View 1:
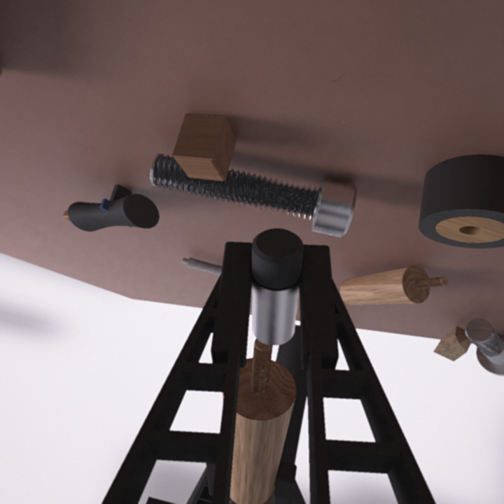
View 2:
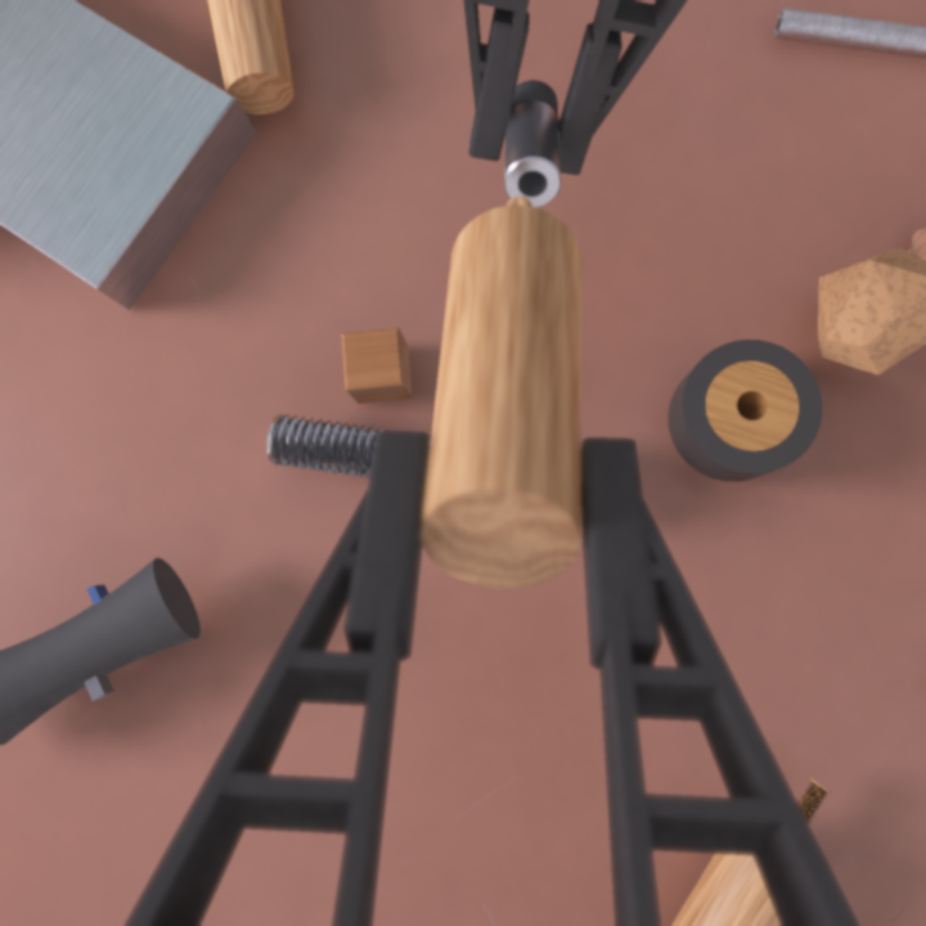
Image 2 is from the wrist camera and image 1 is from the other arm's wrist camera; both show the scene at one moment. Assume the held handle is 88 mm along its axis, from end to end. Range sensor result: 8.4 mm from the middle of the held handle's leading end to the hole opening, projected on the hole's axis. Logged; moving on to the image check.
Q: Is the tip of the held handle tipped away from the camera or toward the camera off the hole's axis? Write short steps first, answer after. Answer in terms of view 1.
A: Tip at (263, 342)
50 mm back along its center line: (254, 432)
If it were straight, that would be at (261, 418)
The difference has a component of 14.6 px toward the camera
At about 2.58 px/mm, that's 14.6 / 2.58 = 5.7 mm
Its back end leans asin(5.7 / 50) = 7° that way, so its tip points away from the camera
So: Away
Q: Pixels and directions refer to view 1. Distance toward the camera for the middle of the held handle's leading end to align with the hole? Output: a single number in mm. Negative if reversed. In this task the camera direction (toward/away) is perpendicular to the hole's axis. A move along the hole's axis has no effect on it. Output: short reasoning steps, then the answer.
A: View 1: tip at (263, 342), hole at (273, 328)
View 2: tip at (519, 208), hole at (532, 184)
Let g be the gap along the axis, d the offset away from view 1's camera, and s the offset to the right in view 1
s ≈ -2.6 mm
In view 1 it looks 4.5 mm out along the axis: 0.6 g - 0.8 d - 0.01 s = 4.5
In view 2 it looks 4.8 mm out along the axis: 0.55 g + 0.81 d + 0.19 s = 4.8
Solving: g = 8.5 mm, d = 0.8 mm
So: 0.8
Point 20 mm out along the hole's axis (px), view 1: (271, 366)
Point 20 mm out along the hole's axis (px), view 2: (532, 242)
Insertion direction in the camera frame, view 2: [0.05, -0.80, 0.60]
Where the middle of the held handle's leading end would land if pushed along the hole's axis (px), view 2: (519, 185)
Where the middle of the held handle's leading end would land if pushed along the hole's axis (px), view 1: (264, 325)
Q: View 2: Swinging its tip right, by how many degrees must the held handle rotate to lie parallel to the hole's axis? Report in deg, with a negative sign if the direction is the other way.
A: -1
